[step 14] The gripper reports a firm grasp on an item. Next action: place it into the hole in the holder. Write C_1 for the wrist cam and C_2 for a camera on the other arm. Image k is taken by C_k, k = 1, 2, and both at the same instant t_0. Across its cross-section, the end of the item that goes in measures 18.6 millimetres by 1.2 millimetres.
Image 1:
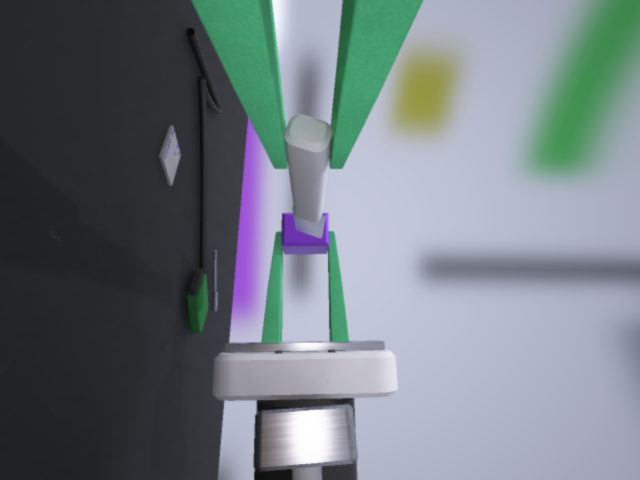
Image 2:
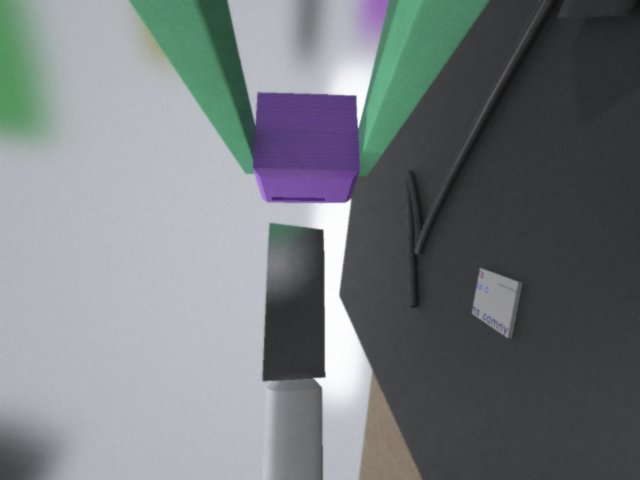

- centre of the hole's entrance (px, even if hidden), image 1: (309, 219)
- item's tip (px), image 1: (309, 234)
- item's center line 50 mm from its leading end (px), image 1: (308, 208)
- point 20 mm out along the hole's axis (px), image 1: (309, 210)
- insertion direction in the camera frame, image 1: [-0.03, 0.25, 0.97]
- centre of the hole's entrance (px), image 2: (298, 199)
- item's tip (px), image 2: (297, 226)
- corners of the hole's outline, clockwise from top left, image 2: (271, 197), (325, 197), (324, 201), (272, 200)
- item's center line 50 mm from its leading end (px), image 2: (294, 396)
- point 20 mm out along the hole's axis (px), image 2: (297, 249)
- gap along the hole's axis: 16.5 mm
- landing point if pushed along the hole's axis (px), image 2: (298, 179)
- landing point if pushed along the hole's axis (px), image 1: (309, 240)
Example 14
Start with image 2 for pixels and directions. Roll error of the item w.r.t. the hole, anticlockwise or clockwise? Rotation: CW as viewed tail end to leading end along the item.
clockwise
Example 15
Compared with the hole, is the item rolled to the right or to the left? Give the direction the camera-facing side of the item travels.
right
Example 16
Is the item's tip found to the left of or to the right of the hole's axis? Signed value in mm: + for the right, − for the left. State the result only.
-0.3
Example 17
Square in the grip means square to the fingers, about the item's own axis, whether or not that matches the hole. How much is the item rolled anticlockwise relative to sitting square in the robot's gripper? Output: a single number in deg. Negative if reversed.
-19
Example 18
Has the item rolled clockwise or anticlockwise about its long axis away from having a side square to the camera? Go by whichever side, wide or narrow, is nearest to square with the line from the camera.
clockwise
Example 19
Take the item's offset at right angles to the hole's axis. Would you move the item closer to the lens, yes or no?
No
